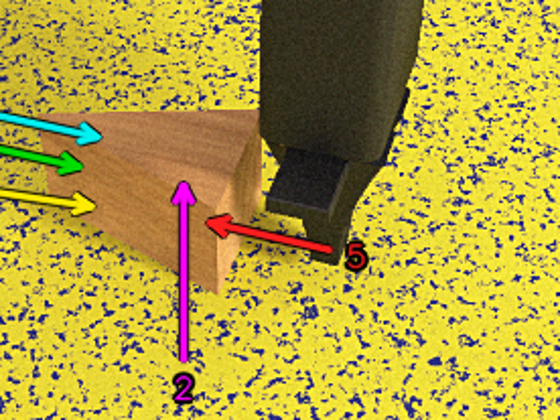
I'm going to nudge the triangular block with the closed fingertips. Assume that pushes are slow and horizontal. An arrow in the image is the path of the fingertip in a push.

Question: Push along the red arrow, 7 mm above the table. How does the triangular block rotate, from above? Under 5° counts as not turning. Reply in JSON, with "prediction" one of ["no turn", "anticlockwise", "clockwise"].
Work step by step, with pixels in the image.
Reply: The push goes from [329, 249] to [210, 222].
In the image, it goes mostly left.
The center of mass is at [173, 187]. Projected to the push's height, it's at [174, 215].
The push's line passes through the center of mass.
Pushing left, through the center of mass, slides it with almost no turn.
Answer: {"prediction": "no turn"}
